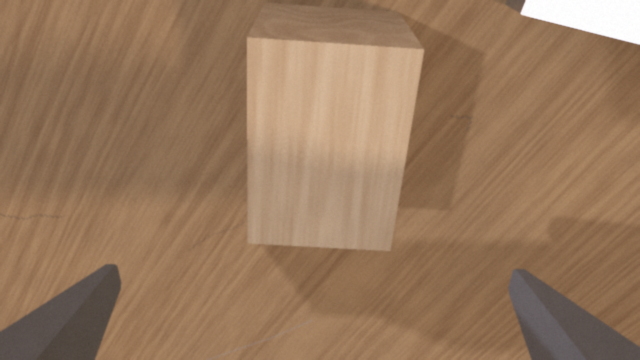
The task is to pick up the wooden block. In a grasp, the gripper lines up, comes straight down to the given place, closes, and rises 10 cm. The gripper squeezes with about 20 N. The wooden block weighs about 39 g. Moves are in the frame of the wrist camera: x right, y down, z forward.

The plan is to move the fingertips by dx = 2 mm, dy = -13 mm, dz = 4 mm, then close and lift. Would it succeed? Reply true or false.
true
